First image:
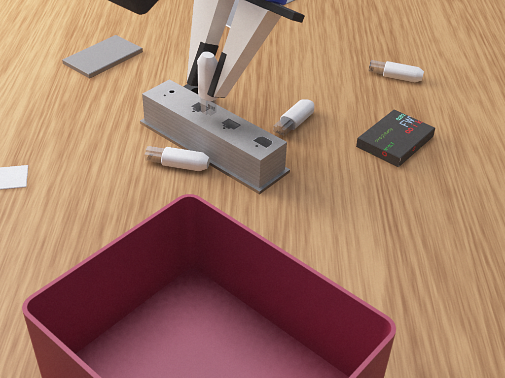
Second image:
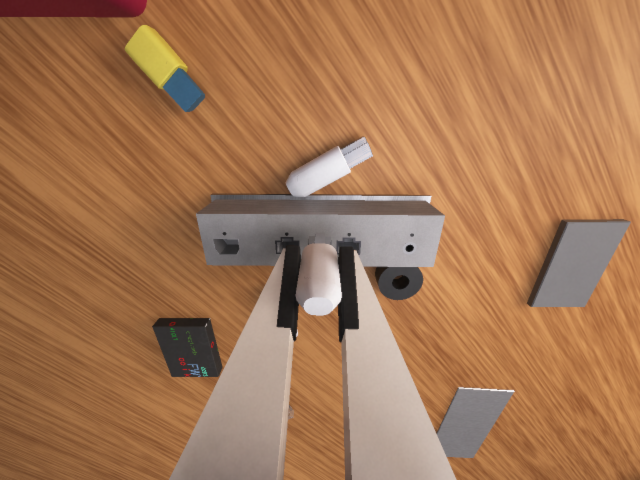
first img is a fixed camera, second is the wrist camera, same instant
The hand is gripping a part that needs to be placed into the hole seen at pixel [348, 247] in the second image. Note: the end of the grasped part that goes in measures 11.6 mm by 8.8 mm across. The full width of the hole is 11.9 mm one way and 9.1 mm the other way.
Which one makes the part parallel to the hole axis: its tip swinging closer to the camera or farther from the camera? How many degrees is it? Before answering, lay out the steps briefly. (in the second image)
If it were straight, the part would be seen about 26° from end-on
It's seen about 26° from end-on
Its tail end leans 26 - 26 = 0°
So: 0°
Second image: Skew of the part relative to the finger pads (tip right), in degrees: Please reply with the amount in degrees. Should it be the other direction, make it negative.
0
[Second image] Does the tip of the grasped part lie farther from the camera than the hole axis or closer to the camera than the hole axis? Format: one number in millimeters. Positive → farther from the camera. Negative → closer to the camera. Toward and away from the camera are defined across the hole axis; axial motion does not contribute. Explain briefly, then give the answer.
The second image: tip at [319, 241], hole at [348, 247]
The first image: tip at [208, 111], hole at [200, 107]
Let g be the gap along the axis, d the offset away from the second image's camera, and s the offset to the right in the second image
s ≈ -15.4 mm
In the second image it looks -6.3 mm out along the axis: 0.46 g + 0.88 d + 0.1 s = -6.3
In the first image it looks -3.4 mm out along the axis: 0.83 g + 0.44 d + 0.35 s = -3.4
Solving: g = 7.3 mm, d = -9.2 mm
So: -9.2
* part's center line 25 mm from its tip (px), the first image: [208, 85]
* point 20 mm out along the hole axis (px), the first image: [200, 87]
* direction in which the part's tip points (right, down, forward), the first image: [-0.03, 0.76, 0.65]
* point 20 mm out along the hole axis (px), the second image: [352, 265]
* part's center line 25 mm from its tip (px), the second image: [319, 265]
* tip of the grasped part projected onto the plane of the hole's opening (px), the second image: [320, 236]
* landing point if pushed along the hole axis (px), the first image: [208, 118]
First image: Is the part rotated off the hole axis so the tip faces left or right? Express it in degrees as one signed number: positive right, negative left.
0
